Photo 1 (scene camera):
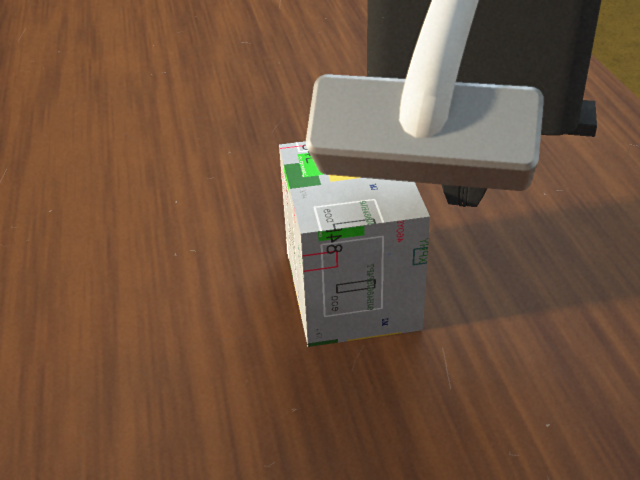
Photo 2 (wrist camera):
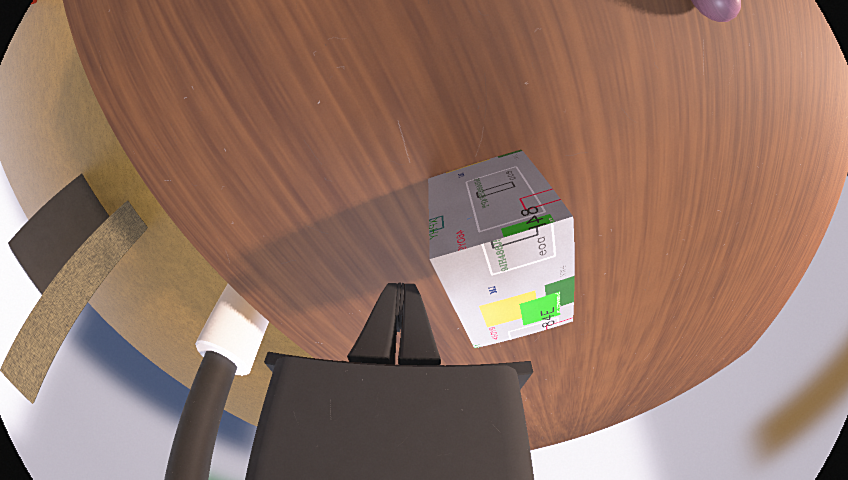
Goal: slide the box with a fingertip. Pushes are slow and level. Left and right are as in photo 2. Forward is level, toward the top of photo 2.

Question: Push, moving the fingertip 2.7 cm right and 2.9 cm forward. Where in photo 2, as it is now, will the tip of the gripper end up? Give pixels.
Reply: [459, 248]

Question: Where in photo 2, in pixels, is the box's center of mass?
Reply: [501, 248]

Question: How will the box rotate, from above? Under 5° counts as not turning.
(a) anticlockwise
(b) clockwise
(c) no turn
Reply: b

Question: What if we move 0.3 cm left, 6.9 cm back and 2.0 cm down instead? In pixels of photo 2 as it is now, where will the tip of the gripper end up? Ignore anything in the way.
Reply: [404, 332]

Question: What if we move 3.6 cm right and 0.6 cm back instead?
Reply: [470, 298]

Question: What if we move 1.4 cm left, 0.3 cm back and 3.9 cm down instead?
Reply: [383, 248]

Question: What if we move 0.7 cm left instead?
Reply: [387, 291]

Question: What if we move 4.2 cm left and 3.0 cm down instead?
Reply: [336, 253]

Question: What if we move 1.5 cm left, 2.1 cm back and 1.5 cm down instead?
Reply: [380, 296]

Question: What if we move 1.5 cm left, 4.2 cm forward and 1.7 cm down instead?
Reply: [367, 203]

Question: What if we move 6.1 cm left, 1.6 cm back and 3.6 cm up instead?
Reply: [283, 358]
